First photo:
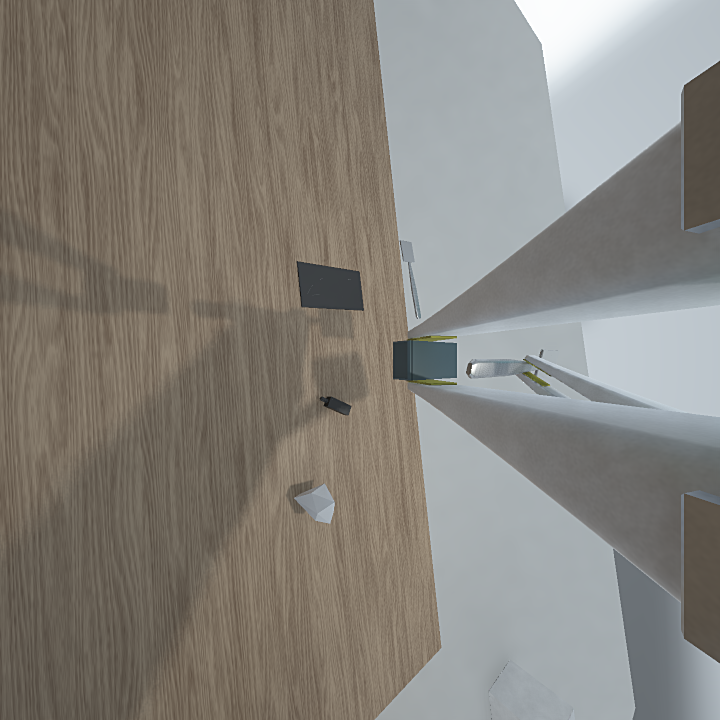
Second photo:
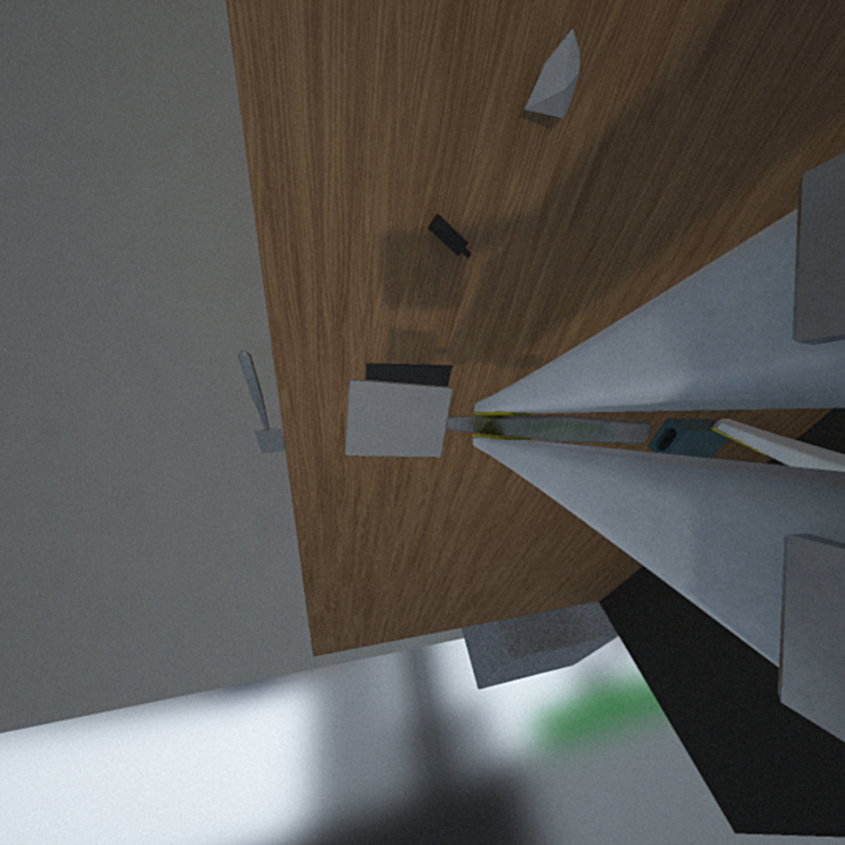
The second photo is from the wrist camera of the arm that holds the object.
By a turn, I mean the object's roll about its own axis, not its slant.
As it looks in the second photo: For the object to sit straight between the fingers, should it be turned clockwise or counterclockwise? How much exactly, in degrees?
Counterclockwise, 20°

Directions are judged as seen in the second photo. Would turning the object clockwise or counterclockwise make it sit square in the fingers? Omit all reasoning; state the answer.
Counterclockwise

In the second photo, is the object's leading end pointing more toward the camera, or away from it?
Away
